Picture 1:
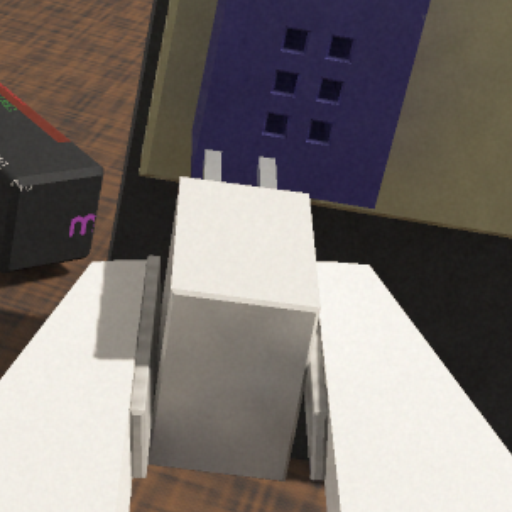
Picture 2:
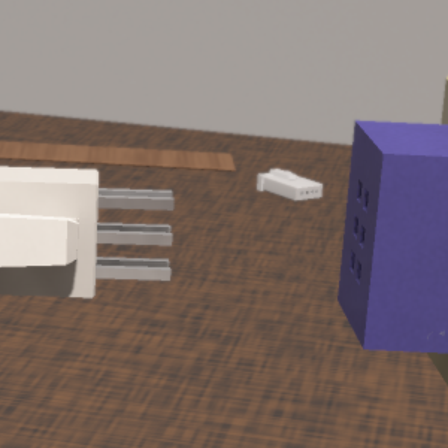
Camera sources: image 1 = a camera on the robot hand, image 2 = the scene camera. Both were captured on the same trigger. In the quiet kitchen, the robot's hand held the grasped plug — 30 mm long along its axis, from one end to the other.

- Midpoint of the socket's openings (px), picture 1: [308, 87]
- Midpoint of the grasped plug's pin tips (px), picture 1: [231, 209]
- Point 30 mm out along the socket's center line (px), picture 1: [331, 209]
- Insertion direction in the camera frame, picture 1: [0.00, -0.43, 0.90]
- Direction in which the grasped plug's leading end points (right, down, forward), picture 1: [0.02, -0.44, 0.90]
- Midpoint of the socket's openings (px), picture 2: [359, 231]
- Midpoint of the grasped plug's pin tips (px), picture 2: [171, 235]
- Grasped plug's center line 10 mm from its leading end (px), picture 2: [101, 233]
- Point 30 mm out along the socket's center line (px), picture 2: [141, 221]
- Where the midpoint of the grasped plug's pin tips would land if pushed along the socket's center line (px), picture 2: [346, 243]
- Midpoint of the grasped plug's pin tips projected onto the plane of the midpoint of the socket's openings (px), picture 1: [227, 107]

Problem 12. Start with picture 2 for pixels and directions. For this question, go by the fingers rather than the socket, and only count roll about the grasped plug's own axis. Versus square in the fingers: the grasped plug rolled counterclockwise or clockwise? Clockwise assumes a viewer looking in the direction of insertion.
Clockwise

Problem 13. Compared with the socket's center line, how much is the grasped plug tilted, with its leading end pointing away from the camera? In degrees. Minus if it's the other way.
-1

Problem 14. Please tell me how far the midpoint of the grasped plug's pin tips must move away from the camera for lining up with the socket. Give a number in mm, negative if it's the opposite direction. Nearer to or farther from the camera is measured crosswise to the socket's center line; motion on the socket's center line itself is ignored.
-9.2

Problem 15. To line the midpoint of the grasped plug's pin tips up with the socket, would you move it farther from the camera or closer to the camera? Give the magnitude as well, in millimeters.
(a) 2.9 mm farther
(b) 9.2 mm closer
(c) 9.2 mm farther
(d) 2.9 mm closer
b

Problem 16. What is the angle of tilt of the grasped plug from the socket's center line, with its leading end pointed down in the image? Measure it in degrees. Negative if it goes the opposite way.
-1

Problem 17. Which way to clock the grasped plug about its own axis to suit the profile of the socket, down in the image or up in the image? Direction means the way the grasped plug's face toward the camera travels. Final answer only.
Down

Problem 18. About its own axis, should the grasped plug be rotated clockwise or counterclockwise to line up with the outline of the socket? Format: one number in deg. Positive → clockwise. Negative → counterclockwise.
3

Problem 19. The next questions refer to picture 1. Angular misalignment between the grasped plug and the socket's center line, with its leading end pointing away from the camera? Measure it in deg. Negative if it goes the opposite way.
-1
